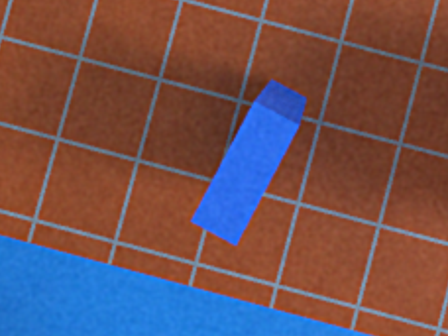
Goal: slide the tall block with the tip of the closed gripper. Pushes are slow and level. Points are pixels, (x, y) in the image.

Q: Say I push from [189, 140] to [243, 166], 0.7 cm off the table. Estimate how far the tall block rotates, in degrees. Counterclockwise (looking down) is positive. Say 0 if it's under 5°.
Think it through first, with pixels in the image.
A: In the image, it goes mostly right.
The center of mass is at [256, 152]. Projected to the push's height, it's at [263, 137].
The push's line passes below the center of mass.
Pushing right, below the center of mass, turns it counterclockwise.
Answer: 28
